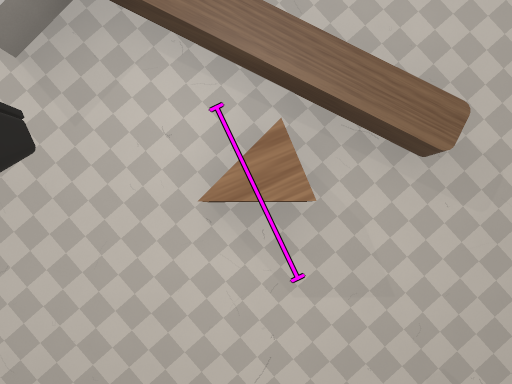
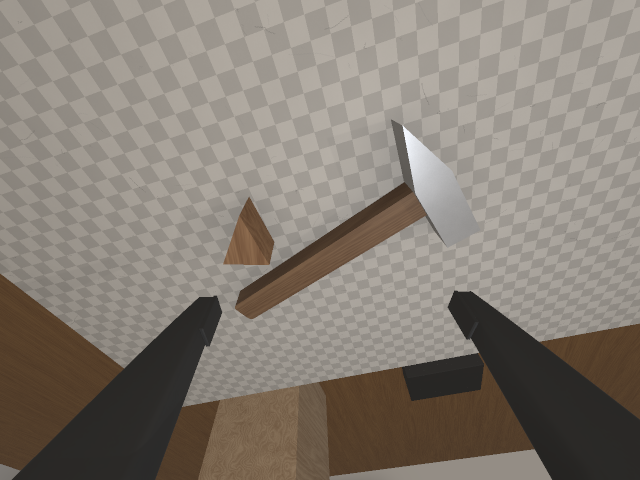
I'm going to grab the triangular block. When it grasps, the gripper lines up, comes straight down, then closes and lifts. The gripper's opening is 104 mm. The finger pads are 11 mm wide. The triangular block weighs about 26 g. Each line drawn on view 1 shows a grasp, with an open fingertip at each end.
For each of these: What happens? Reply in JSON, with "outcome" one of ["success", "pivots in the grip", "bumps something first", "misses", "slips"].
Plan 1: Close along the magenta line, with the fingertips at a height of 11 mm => {"outcome": "success"}
